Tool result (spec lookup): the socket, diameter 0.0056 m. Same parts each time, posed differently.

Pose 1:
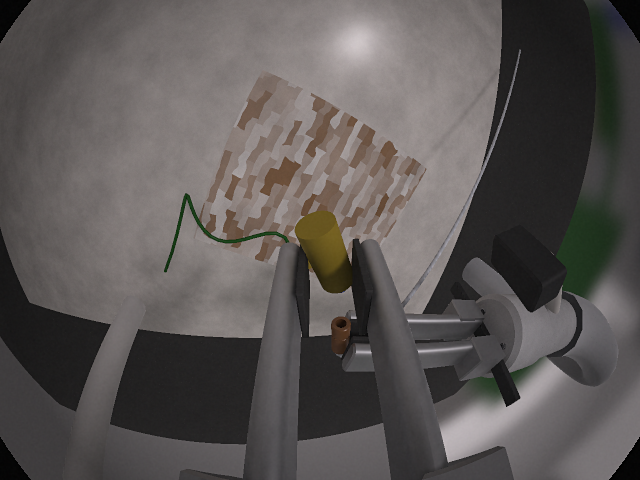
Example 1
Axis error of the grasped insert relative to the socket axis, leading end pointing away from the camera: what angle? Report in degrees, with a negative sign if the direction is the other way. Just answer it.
11

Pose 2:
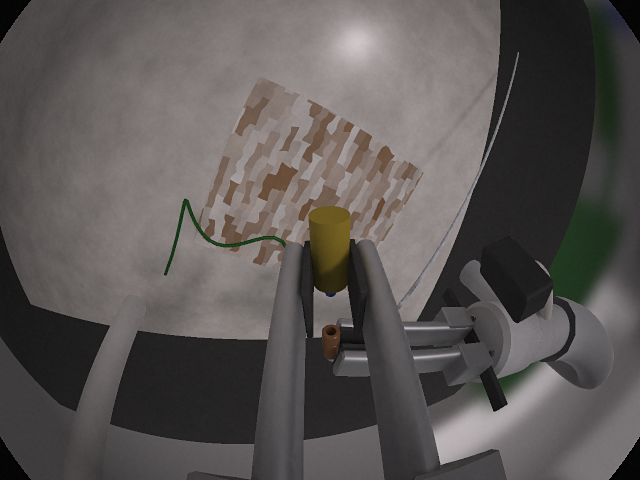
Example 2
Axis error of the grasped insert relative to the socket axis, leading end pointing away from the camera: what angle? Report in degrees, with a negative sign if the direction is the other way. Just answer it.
0

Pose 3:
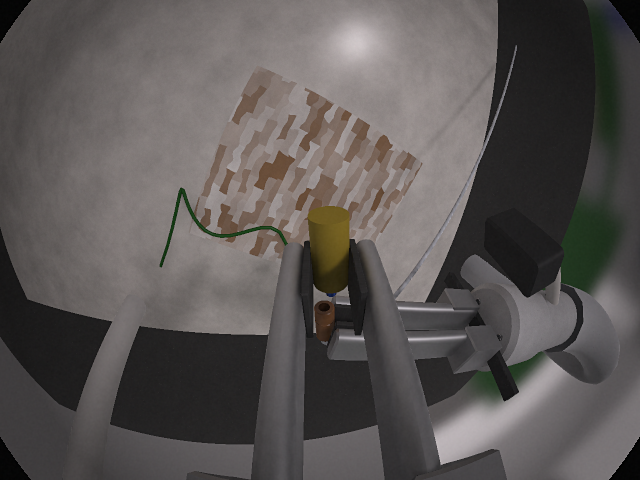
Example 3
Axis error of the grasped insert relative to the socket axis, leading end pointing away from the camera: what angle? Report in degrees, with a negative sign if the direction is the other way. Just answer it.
0

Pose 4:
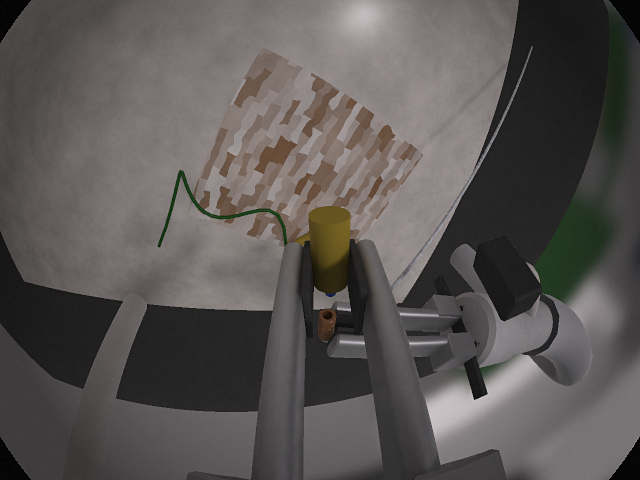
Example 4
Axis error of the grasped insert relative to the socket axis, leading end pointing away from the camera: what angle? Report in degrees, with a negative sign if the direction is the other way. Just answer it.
-7

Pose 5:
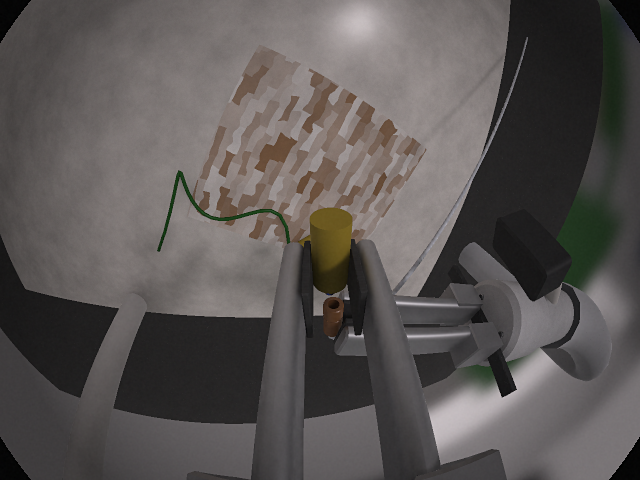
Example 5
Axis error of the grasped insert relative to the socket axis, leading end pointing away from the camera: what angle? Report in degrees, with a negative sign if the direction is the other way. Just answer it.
0

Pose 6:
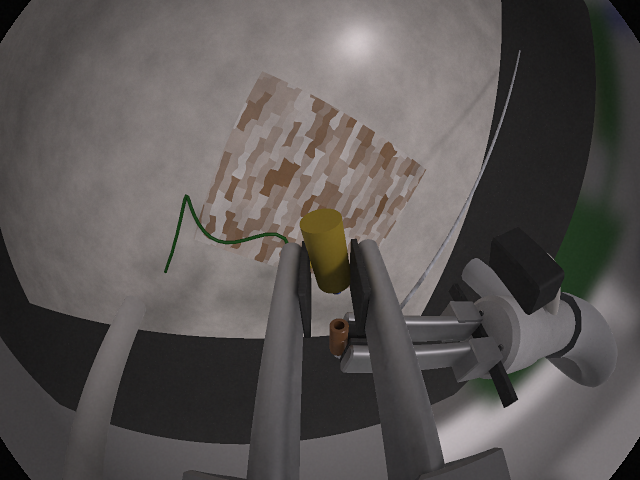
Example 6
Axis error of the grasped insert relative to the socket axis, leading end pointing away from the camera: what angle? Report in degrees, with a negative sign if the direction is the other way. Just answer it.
7
